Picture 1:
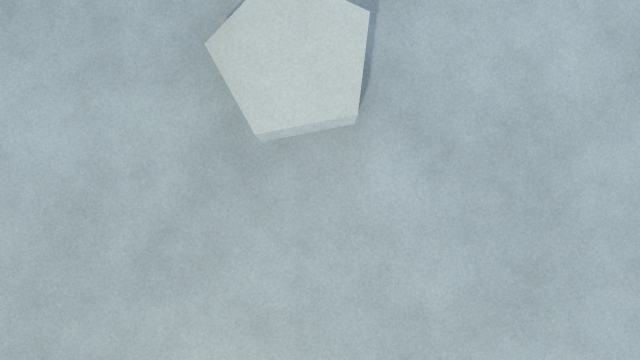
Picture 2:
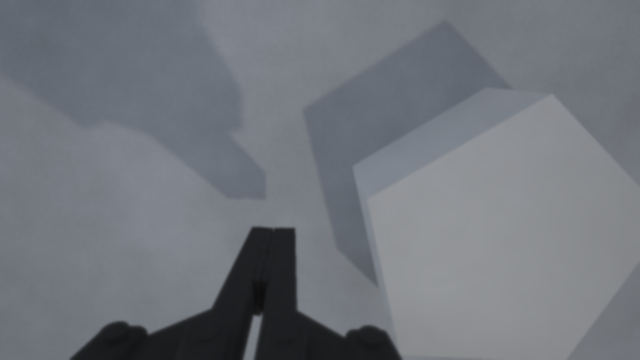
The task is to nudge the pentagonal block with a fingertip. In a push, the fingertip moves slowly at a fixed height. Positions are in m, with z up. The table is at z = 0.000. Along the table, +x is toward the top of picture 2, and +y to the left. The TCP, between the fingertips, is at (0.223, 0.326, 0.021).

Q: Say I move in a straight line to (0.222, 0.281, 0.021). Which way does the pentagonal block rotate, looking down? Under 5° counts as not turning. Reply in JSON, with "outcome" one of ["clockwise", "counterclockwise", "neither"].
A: {"outcome": "neither"}
